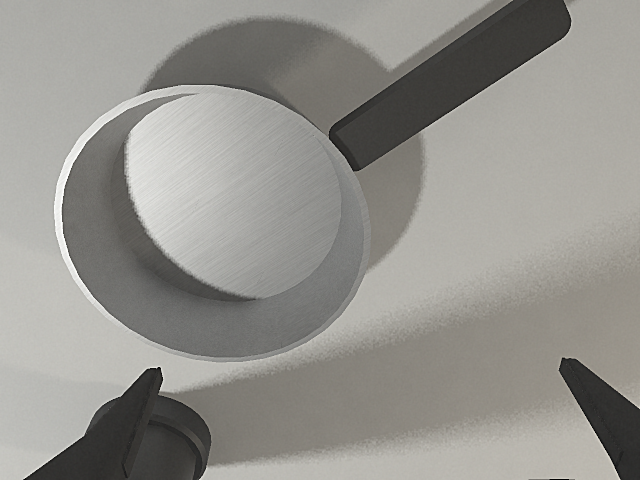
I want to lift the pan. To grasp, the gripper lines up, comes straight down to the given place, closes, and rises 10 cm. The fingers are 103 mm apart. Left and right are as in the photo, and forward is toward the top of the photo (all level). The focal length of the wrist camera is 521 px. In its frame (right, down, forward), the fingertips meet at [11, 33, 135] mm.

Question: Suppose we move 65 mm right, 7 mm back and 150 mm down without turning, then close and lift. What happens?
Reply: A finger hits the pan on the way in.

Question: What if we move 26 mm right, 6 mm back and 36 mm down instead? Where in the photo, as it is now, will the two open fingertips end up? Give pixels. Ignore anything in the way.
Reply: [274, 308] and [591, 300]

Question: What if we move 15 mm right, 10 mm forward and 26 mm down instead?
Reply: [231, 283] and [582, 275]

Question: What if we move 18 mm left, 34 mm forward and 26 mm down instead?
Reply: [101, 211] and [481, 202]

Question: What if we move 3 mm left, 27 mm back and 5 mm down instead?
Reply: [168, 430] and [519, 422]

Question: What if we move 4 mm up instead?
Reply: [158, 384] and [566, 374]

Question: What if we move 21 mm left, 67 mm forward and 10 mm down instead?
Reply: [30, 104] and [514, 93]

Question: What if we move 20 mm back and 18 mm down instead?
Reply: [186, 380] and [521, 372]
